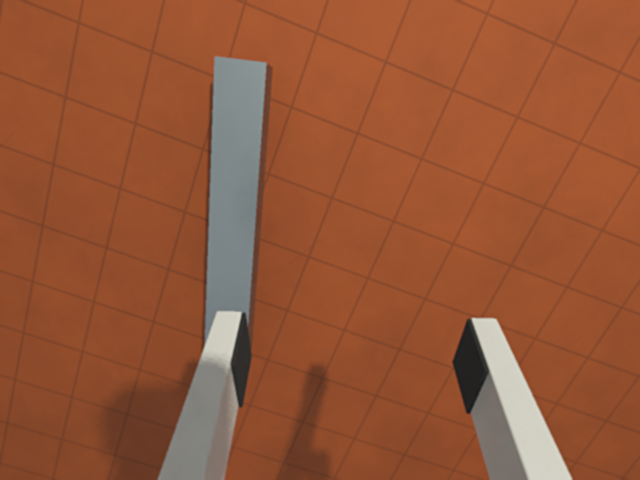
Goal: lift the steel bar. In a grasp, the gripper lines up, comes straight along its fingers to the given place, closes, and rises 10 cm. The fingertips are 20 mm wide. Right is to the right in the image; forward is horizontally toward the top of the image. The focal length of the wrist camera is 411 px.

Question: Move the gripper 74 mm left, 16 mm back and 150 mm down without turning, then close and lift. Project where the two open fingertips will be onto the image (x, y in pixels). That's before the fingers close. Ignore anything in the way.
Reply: [179, 236] and [273, 238]

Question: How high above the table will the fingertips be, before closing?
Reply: 14 mm

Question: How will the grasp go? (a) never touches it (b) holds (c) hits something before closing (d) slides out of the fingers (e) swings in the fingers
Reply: b

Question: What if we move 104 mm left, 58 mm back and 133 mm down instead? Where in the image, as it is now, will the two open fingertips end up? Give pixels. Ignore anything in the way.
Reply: [131, 305] and [226, 307]

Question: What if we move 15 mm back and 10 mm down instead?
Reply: [257, 359] and [444, 364]

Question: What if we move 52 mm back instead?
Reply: [257, 471] and [443, 477]

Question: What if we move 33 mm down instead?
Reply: [264, 288] and [431, 293]
